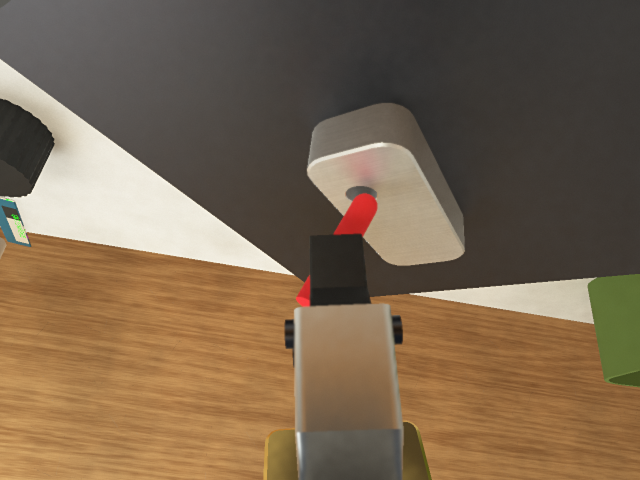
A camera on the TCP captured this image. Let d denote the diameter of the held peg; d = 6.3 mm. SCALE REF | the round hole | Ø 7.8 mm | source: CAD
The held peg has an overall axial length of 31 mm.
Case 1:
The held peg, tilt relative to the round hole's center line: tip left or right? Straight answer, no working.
right

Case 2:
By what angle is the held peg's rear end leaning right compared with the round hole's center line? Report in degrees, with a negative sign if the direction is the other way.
-21.5

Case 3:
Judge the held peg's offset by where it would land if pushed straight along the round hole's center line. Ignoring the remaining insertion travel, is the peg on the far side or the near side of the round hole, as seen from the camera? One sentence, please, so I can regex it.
It is on the near side.

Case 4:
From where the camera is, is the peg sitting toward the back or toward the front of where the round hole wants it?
front

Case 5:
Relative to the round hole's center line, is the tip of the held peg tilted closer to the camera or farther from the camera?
farther

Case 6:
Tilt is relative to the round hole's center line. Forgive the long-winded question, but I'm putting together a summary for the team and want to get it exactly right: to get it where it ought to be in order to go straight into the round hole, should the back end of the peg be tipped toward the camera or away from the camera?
Away
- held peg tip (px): (369, 197)
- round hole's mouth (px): (361, 195)
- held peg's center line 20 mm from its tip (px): (332, 262)
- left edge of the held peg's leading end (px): (364, 195)
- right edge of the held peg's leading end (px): (375, 199)
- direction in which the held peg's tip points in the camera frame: [0.46, -0.78, 0.43]
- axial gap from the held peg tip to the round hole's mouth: 2 mm
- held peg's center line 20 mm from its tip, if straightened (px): (364, 272)
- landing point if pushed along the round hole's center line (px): (370, 191)
